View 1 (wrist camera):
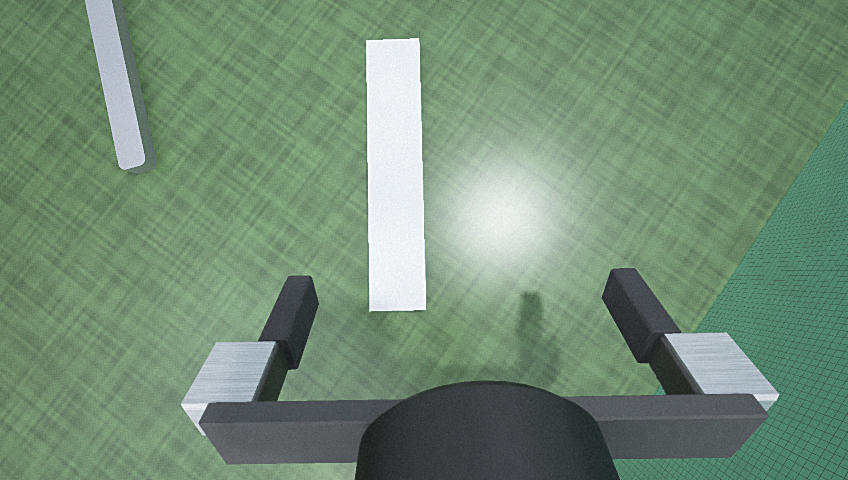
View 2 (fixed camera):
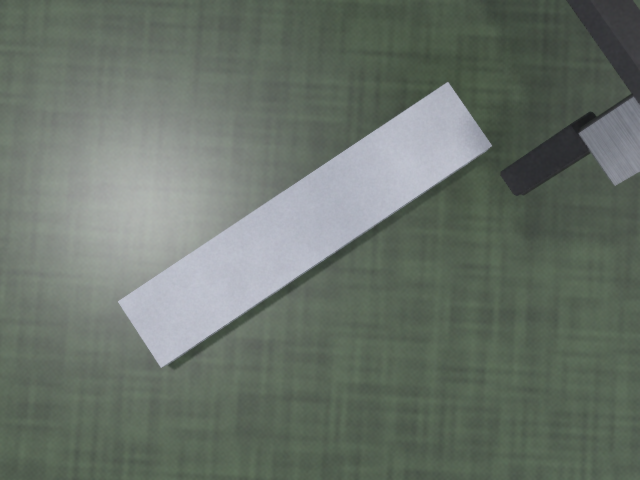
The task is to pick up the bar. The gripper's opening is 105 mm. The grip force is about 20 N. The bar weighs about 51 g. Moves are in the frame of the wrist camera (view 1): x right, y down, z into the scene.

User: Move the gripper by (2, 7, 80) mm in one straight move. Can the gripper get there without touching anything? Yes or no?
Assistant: No

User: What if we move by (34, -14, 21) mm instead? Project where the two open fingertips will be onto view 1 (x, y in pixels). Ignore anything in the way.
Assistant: (412, 251) and (663, 245)

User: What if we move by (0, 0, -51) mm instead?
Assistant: (251, 320) and (717, 310)

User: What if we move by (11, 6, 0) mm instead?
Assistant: (347, 307) and (637, 301)

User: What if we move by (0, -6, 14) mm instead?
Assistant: (326, 271) and (588, 265)
